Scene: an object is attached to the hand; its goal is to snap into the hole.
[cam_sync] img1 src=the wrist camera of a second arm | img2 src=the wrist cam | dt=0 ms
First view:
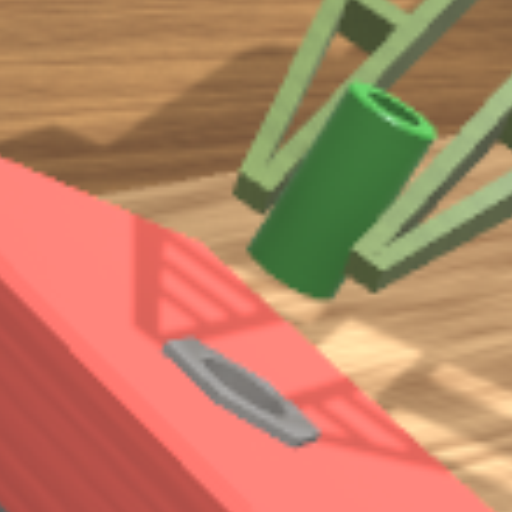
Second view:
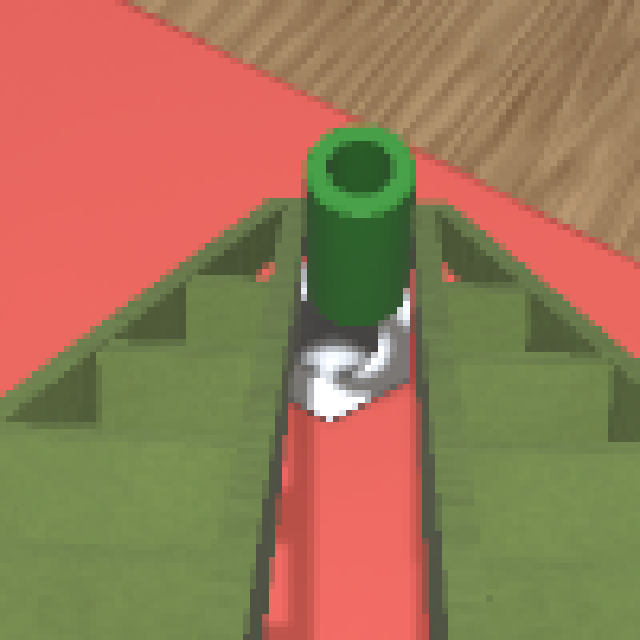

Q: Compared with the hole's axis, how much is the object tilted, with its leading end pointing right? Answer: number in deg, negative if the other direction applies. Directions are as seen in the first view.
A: 2
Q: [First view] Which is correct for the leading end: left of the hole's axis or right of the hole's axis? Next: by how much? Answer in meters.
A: left, 0.0028 m
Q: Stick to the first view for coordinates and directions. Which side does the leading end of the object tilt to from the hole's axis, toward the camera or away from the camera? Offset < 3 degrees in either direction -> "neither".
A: away
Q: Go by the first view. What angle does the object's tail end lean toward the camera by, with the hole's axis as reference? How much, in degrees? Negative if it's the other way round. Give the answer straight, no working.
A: 6
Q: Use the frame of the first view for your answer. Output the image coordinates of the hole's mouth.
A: (244, 387)
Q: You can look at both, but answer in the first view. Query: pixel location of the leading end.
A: (290, 272)
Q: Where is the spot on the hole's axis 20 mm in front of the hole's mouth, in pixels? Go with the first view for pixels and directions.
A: (353, 228)
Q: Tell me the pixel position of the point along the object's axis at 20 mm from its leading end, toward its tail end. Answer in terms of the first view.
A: (393, 109)
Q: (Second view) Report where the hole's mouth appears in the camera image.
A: (330, 333)
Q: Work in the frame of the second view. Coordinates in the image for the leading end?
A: (357, 283)
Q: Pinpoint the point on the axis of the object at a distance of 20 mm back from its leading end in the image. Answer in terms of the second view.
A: (360, 168)
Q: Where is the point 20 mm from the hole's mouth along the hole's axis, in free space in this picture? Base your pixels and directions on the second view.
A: (327, 251)
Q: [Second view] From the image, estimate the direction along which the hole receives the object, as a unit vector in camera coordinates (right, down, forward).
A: [0.02, 0.46, 0.89]
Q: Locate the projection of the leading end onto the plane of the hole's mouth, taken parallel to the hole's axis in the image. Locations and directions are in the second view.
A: (357, 332)
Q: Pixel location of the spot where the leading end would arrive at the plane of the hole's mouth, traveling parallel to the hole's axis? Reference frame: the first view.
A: (222, 371)
